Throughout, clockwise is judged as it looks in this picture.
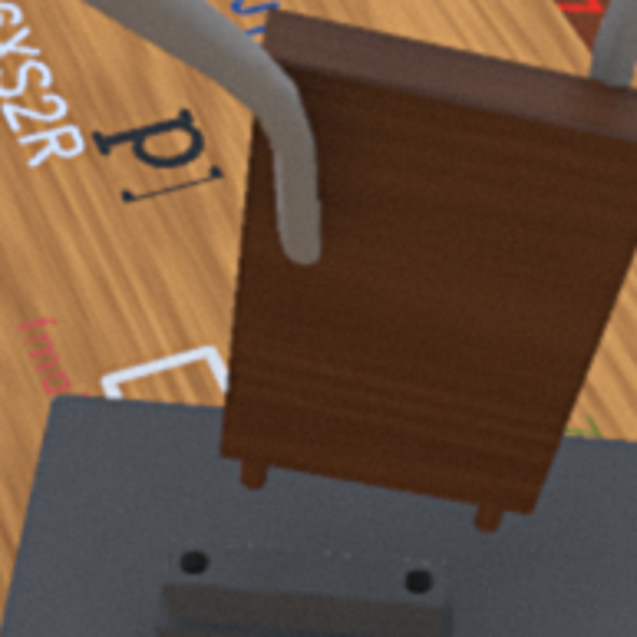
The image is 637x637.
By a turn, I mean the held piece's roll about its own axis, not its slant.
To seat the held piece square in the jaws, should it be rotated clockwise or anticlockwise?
Anticlockwise
